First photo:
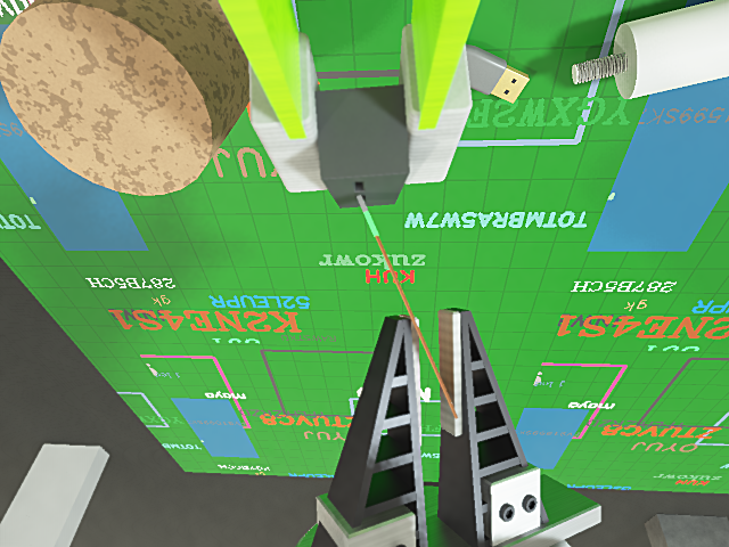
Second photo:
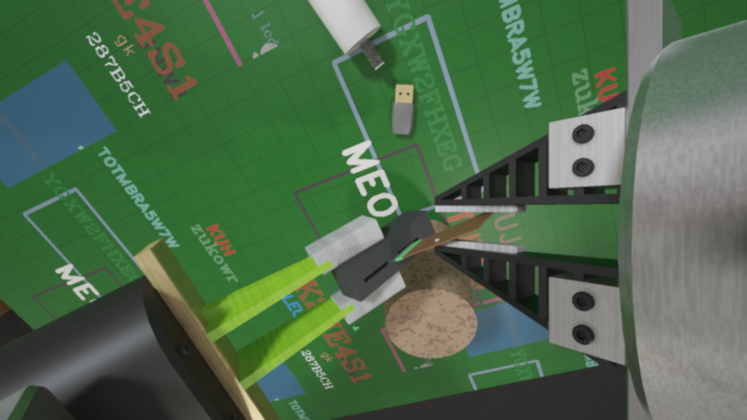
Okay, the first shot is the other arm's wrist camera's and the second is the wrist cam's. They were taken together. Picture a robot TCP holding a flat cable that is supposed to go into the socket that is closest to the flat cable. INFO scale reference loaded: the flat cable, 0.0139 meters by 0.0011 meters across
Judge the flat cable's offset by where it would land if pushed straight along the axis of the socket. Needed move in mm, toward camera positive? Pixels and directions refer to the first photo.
-6.0 mm

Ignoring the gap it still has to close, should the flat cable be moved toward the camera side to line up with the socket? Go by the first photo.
No

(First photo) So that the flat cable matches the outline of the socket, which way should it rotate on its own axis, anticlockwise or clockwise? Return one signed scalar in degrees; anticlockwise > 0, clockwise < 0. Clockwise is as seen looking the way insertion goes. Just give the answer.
-2.5

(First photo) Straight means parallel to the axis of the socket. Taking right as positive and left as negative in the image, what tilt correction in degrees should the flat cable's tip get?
19.9°

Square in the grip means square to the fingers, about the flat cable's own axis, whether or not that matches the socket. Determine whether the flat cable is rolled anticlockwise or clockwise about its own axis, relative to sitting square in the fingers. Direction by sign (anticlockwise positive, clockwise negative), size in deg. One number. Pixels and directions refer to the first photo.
+32.0
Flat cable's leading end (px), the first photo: [360, 198]
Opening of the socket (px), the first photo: [361, 199]
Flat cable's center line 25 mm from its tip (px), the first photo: [401, 291]
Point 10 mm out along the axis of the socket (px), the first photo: [363, 238]
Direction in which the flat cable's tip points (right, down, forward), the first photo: [-0.41, -0.91, -0.04]
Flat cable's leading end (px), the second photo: [401, 253]
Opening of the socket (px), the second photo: [409, 246]
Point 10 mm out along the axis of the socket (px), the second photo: [424, 248]
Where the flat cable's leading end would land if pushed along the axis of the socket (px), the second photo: [401, 253]
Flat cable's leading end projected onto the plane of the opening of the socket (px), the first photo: [360, 196]
